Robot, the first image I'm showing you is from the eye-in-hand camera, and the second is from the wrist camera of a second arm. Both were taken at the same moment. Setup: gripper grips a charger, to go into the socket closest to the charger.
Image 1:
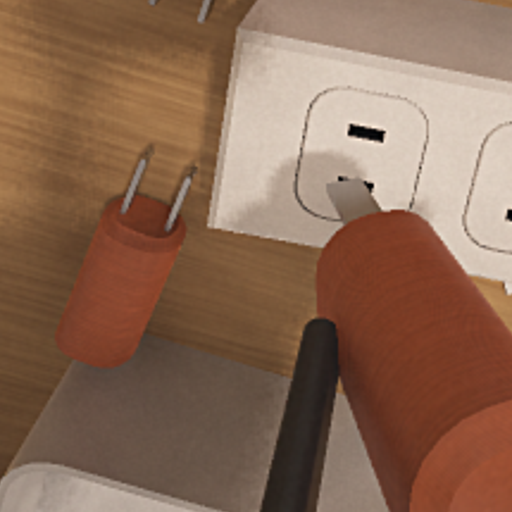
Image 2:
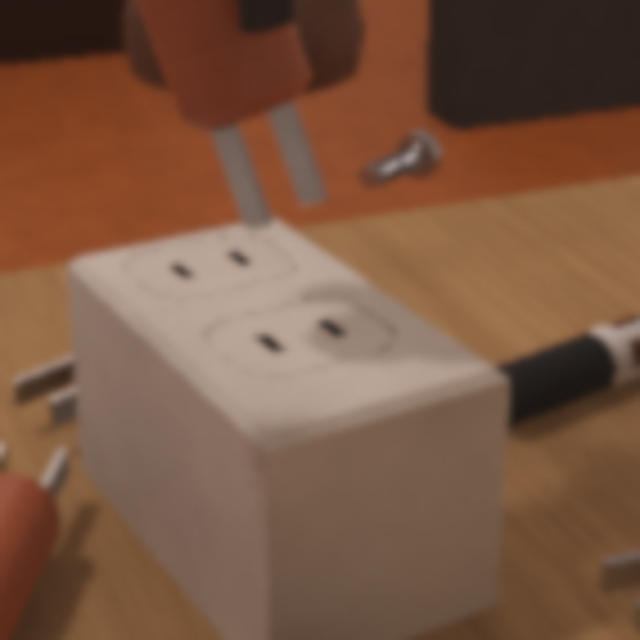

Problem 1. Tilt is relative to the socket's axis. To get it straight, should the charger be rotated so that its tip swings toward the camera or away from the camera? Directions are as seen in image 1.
Toward the camera
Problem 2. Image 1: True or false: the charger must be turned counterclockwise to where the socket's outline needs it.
False
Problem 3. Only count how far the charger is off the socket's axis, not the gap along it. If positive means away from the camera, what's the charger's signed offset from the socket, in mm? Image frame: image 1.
-3.0 mm
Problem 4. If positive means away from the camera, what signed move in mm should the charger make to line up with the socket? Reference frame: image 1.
+3.0 mm
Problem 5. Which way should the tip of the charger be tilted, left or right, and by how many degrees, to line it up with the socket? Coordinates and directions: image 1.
Right, 20 degrees
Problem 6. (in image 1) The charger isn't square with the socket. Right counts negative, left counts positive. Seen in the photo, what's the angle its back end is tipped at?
-20°
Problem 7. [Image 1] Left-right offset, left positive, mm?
0.9 mm
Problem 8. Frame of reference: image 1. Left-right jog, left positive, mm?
-0.9 mm
